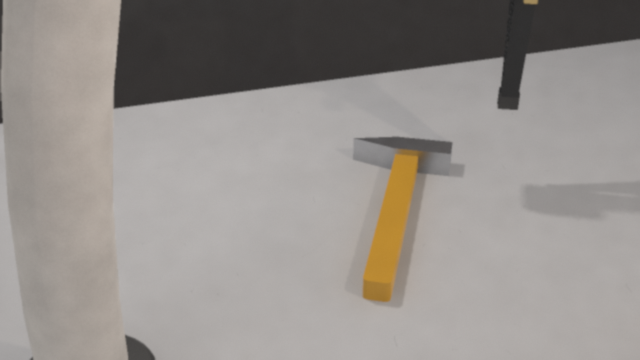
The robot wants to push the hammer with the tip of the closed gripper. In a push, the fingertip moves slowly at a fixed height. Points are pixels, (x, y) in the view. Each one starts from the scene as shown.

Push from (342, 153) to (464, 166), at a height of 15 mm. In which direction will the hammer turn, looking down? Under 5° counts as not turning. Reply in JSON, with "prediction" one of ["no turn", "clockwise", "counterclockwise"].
{"prediction": "counterclockwise"}

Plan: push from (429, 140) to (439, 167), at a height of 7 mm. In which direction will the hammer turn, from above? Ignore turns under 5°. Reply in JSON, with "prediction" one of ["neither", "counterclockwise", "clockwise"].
{"prediction": "clockwise"}

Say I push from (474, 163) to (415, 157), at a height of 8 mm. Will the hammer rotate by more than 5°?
Yes.

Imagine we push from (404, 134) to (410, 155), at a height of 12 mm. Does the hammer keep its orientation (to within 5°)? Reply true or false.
true

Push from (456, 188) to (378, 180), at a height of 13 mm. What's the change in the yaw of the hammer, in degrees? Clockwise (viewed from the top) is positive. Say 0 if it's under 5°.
37

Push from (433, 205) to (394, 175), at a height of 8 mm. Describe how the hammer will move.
It slides, and turns clockwise by about 35° (seen from above).
